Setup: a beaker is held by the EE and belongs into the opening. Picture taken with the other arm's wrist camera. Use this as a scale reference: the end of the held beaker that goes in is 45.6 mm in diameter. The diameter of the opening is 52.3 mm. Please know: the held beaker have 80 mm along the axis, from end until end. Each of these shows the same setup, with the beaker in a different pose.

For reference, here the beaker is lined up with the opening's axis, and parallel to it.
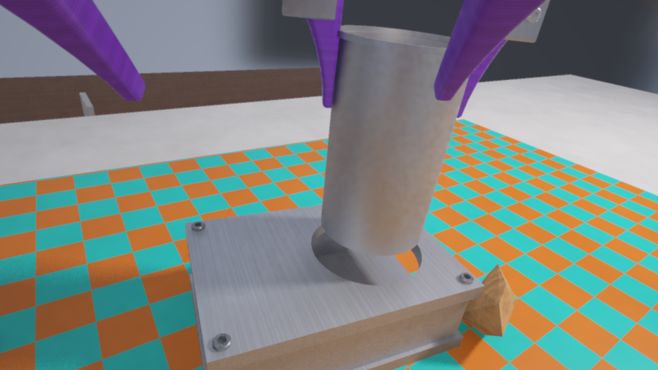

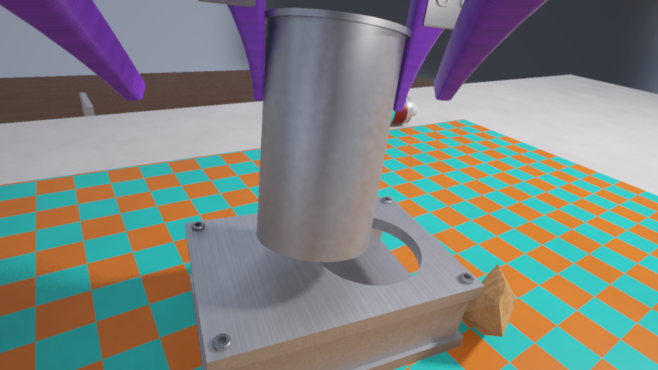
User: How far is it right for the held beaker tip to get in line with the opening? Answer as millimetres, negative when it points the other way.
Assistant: 23.7
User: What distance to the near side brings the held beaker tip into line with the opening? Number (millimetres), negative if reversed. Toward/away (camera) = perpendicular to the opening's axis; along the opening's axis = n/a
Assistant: -20.0
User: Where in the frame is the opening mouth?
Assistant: (366, 246)
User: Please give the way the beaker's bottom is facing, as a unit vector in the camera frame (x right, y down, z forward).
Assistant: [-0.12, 0.96, 0.27]

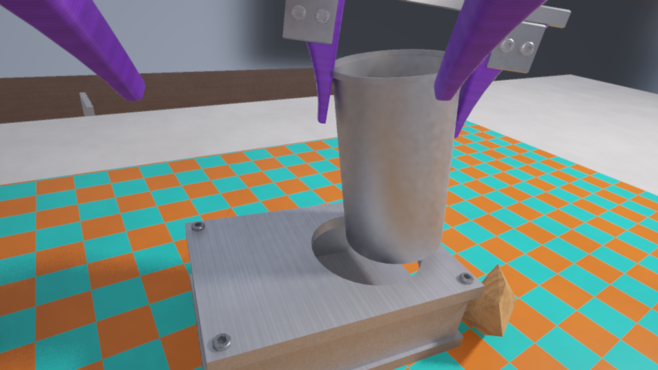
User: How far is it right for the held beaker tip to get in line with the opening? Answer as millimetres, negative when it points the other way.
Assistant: -11.0
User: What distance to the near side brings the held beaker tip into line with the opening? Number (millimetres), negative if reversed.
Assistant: 9.9
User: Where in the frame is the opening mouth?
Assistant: (366, 246)
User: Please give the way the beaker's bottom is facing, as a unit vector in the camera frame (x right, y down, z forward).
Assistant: [0.07, 0.87, 0.49]

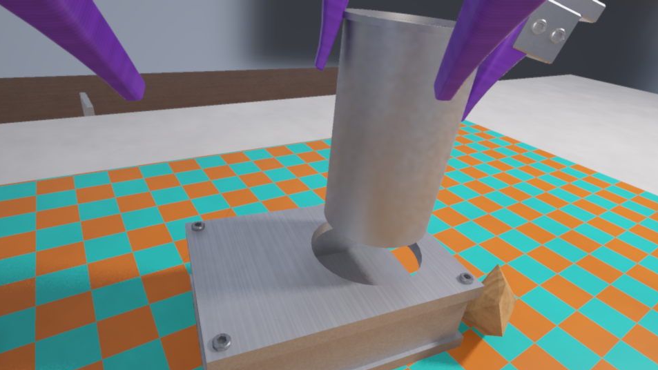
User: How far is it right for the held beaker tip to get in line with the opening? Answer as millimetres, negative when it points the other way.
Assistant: -1.3
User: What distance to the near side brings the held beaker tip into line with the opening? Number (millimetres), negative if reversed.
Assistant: -2.2
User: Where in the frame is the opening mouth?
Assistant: (366, 246)
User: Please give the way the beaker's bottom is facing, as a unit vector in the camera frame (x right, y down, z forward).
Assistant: [-0.11, 0.87, 0.47]

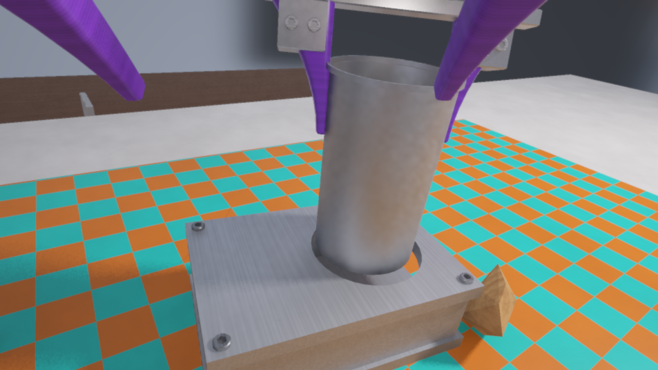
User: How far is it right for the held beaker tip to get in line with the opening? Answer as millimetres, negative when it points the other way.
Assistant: 1.9
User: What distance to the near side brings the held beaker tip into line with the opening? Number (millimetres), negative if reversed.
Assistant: 1.4
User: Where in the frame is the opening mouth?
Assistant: (366, 246)
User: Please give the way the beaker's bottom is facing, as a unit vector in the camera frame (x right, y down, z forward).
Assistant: [-0.11, 0.87, 0.47]

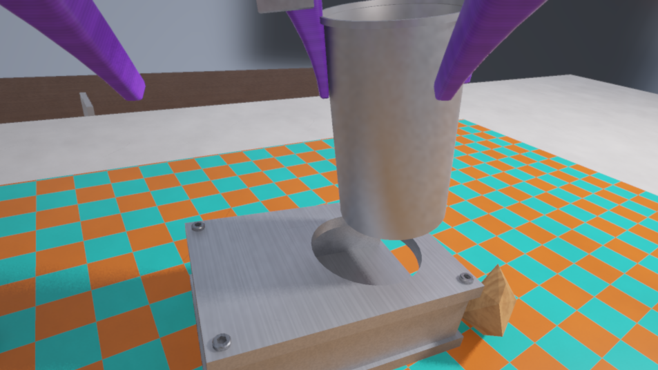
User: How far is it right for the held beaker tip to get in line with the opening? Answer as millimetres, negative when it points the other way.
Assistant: -7.7
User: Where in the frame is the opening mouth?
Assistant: (366, 246)
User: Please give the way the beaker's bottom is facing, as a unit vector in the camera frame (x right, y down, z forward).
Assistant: [0.08, 0.84, 0.53]

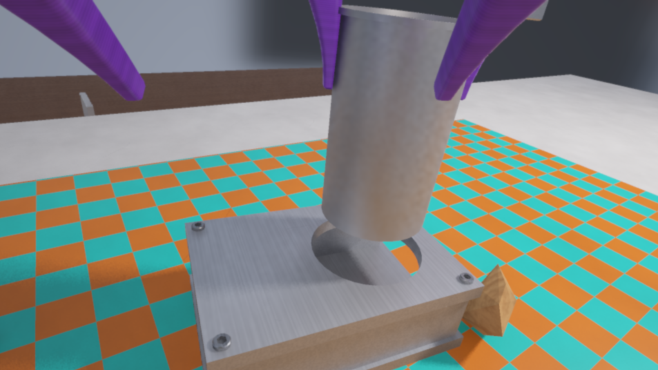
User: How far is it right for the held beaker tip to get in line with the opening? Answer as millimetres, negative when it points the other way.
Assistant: 0.4
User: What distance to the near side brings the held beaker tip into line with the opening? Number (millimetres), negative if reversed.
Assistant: -0.1
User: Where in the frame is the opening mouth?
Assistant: (366, 246)
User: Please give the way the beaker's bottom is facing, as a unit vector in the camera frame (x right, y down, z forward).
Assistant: [-0.11, 0.88, 0.47]

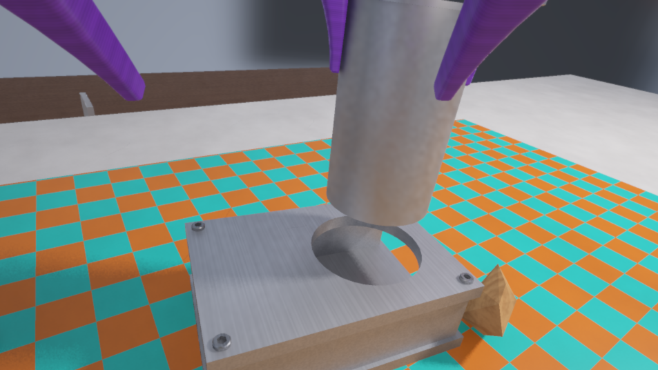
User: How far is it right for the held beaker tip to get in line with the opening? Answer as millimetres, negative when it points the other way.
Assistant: -0.5
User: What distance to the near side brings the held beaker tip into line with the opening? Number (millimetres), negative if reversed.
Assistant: 3.4
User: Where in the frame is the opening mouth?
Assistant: (366, 246)
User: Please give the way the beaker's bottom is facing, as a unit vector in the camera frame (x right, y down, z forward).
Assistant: [-0.11, 0.88, 0.45]
